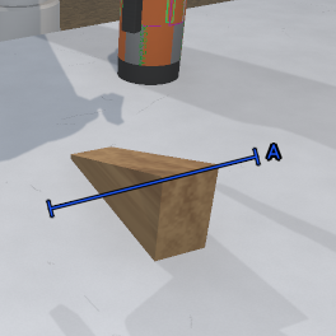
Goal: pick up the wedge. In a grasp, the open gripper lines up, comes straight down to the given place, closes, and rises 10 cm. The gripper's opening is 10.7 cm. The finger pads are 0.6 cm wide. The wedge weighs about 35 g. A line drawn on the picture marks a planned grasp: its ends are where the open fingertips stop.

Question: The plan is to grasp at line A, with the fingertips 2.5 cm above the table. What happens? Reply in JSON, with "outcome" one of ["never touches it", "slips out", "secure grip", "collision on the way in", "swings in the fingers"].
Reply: {"outcome": "secure grip"}
